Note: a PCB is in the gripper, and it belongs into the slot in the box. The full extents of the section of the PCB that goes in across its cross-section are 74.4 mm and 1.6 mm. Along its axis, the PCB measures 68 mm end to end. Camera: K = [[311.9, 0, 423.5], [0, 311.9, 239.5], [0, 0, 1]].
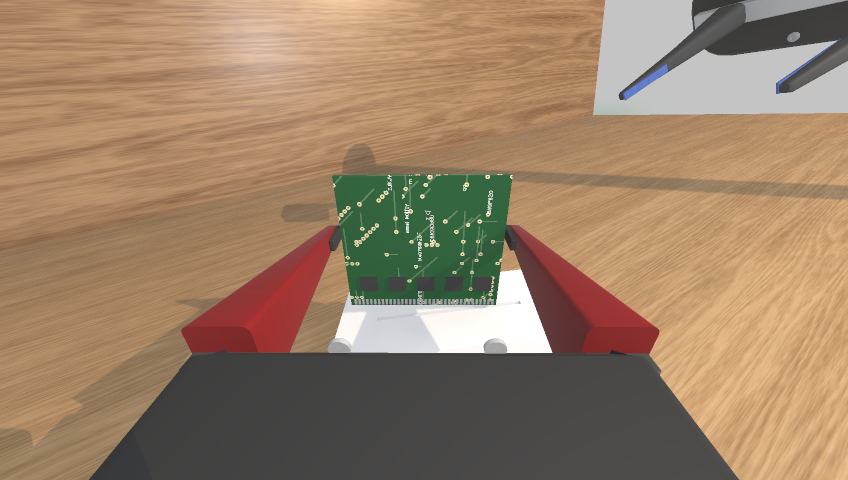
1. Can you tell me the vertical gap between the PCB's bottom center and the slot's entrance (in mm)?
5.2 mm
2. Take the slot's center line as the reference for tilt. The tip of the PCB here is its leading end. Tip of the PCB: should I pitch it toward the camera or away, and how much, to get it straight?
Toward, 3°
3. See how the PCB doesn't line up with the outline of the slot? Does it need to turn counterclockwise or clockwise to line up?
counterclockwise
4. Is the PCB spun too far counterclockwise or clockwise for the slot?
Clockwise
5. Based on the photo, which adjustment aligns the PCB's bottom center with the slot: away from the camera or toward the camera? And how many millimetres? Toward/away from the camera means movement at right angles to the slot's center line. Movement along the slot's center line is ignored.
toward, 1.1 mm
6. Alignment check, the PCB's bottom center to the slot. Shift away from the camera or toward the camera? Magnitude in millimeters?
toward, 1.1 mm
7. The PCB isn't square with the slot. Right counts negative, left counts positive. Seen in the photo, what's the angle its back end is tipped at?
-6°
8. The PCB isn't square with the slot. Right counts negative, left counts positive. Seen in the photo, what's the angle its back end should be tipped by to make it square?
6°
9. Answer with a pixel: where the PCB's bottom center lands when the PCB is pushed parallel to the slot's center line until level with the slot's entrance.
[424, 312]
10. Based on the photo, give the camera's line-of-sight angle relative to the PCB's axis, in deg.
50°
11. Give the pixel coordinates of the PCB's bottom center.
[423, 304]
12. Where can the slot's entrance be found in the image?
[448, 310]
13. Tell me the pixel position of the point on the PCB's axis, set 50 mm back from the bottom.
[422, 215]
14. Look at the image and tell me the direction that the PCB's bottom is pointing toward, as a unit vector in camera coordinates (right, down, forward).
[0.01, 0.88, 0.48]
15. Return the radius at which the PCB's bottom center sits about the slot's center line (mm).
12.4 mm
